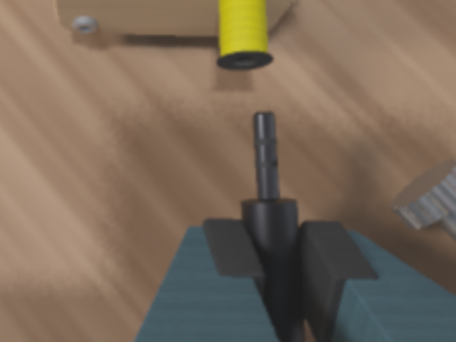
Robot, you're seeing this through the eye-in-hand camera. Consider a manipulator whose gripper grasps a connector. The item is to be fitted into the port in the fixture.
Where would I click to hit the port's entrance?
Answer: (244, 60)
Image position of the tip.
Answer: (263, 111)
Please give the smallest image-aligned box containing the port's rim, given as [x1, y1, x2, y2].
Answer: [231, 56, 257, 65]
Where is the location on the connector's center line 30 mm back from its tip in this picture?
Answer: (274, 302)
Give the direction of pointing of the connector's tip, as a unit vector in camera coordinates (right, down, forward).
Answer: [-0.06, -1.00, 0.01]
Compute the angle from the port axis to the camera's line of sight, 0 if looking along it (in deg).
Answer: 69 degrees
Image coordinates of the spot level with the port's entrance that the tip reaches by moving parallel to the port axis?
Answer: (260, 61)
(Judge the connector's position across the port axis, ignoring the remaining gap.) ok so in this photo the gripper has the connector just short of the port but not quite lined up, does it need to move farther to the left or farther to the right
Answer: farther to the left
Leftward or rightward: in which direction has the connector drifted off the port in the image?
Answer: Rightward
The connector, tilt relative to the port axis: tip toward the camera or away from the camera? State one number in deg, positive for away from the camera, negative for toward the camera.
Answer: -14
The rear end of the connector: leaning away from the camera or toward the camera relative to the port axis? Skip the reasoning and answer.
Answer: away
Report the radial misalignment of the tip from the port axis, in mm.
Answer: 3 mm
